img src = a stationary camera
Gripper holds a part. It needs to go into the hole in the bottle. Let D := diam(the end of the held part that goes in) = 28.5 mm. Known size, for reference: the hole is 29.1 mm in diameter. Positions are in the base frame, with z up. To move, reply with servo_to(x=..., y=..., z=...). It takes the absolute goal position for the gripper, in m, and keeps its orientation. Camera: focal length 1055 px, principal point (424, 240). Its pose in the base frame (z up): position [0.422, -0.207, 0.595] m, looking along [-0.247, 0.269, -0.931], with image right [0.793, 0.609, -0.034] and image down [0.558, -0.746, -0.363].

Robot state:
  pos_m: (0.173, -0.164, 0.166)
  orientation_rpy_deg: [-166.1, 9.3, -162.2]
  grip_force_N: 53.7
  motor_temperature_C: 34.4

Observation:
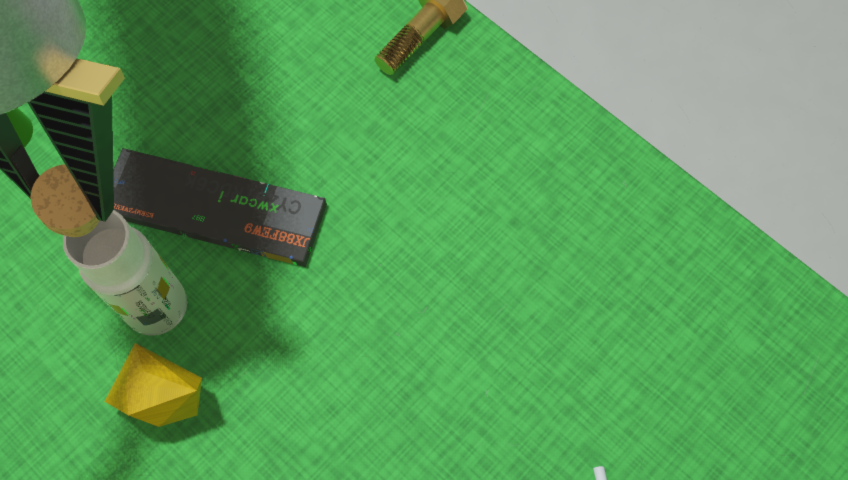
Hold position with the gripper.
servo_to(x=0.173, y=-0.164, z=0.166)

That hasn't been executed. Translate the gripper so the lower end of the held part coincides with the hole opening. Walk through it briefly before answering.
Now at (0.173, -0.164, 0.166)
Move by (0.000, 0.000, -0.029)
x: 0.173 + 0.000 = 0.173
y: -0.164 + 0.000 = -0.164
z: 0.166 - 0.029 = 0.137
Final answer: servo_to(x=0.173, y=-0.164, z=0.137)
